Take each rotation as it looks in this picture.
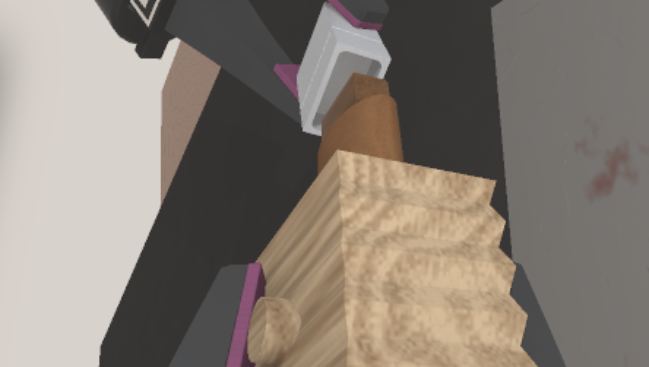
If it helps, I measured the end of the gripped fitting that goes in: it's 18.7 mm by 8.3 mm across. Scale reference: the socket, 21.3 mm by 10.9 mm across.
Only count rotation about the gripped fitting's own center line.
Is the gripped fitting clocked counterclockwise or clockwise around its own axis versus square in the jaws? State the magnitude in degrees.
Clockwise, 28°
